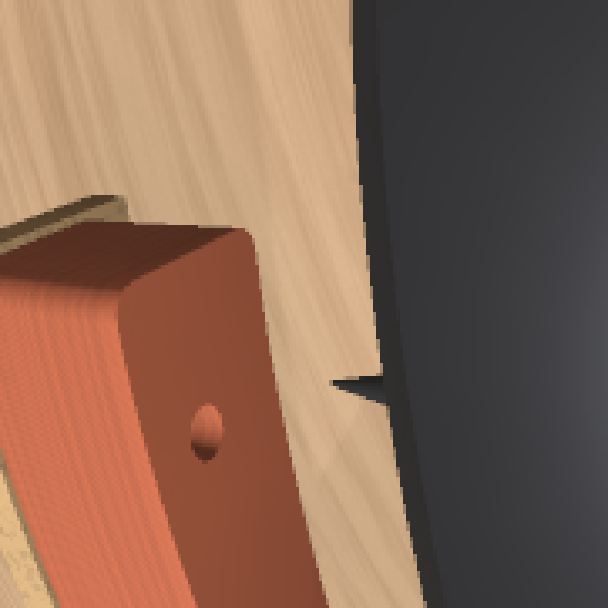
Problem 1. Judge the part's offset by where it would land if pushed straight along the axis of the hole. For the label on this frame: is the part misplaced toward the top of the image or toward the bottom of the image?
Top

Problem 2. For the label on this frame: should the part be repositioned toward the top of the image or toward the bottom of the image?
Bottom

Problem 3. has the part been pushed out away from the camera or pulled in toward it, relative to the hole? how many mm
pushed out away from the camera, 5 mm

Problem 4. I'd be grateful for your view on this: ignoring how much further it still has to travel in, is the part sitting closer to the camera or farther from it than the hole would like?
farther
